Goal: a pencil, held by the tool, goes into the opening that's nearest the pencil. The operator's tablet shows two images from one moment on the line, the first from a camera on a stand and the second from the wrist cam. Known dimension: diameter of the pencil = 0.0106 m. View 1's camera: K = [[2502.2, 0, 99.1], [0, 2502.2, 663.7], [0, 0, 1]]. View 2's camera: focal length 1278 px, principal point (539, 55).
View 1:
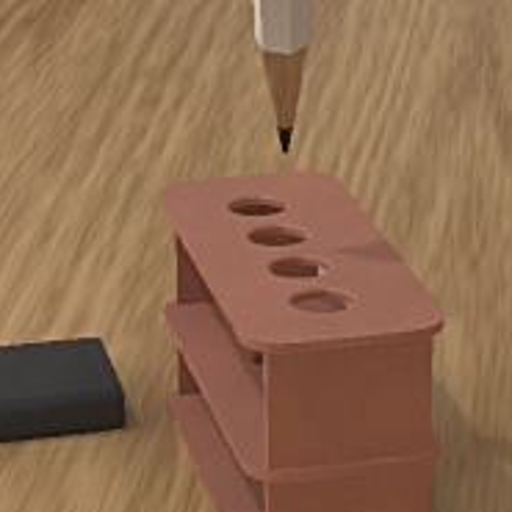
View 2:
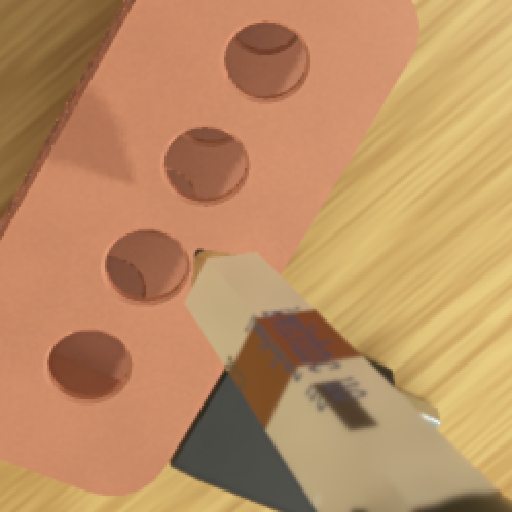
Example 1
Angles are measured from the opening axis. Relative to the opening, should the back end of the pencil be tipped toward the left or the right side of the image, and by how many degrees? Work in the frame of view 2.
Toward the left side, 10 degrees
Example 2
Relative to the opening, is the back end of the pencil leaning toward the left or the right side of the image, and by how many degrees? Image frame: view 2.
Toward the right side, 10 degrees
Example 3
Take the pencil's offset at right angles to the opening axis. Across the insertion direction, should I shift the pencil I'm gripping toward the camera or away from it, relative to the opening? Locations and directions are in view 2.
I should shift it toward the camera.
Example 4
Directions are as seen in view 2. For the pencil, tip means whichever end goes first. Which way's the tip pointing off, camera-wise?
Away from the camera.
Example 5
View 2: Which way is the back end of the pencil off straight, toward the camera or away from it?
Toward the camera, by 14°.
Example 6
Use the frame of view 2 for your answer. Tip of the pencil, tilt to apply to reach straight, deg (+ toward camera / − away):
14°
